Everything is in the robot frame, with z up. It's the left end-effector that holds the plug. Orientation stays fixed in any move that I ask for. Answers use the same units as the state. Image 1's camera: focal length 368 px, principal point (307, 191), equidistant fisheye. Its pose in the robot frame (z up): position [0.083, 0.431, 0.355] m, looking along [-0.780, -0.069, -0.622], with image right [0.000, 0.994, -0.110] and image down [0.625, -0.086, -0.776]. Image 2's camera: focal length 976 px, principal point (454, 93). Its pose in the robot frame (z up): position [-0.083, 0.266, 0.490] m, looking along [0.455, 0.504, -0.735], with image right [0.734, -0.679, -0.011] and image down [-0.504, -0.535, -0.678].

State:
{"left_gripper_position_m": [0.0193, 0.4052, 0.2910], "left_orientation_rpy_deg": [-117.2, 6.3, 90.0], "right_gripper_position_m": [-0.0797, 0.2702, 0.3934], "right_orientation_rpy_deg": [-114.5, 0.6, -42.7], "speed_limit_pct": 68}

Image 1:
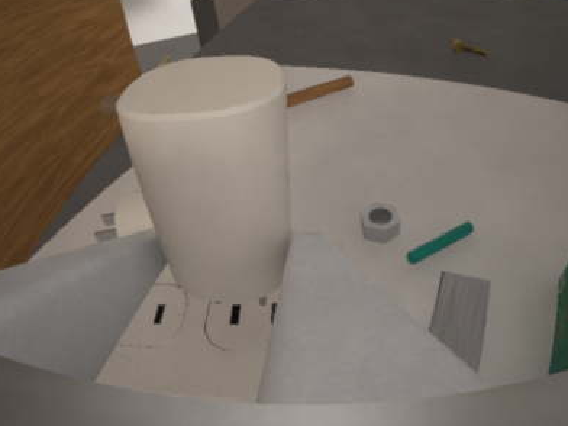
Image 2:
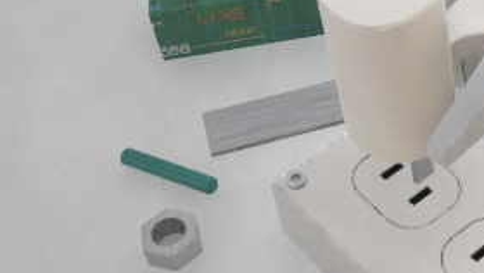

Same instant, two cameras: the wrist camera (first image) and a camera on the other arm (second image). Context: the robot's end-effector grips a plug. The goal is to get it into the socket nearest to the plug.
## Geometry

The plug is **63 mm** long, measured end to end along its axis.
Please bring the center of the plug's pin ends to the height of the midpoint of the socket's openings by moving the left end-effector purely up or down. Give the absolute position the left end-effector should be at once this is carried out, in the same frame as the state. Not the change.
[0.0193, 0.4052, 0.2817]
